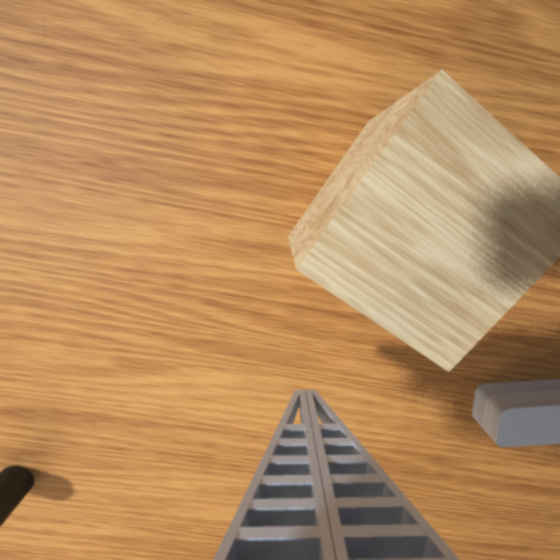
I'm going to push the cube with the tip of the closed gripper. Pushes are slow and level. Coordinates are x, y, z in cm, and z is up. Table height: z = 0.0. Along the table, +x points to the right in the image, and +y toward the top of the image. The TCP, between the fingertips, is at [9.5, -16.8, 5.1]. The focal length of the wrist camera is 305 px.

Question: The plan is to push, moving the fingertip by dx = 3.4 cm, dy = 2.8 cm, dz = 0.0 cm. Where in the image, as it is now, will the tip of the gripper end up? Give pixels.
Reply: [419, 317]

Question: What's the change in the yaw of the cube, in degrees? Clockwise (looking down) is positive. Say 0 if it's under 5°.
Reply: -14

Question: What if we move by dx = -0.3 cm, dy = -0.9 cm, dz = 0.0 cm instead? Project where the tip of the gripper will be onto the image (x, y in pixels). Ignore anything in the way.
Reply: [296, 417]

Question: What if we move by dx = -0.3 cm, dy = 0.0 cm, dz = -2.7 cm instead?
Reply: [290, 352]

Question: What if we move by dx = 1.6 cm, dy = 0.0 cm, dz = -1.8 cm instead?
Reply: [341, 364]

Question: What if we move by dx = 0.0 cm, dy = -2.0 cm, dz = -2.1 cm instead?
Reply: [299, 403]

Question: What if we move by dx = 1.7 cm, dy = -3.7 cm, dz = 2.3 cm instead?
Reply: [366, 555]

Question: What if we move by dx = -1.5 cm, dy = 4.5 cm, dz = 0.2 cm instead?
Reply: [254, 262]

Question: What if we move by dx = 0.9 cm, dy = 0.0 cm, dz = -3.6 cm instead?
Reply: [318, 341]

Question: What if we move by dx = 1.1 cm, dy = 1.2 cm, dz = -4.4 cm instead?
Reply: [320, 309]
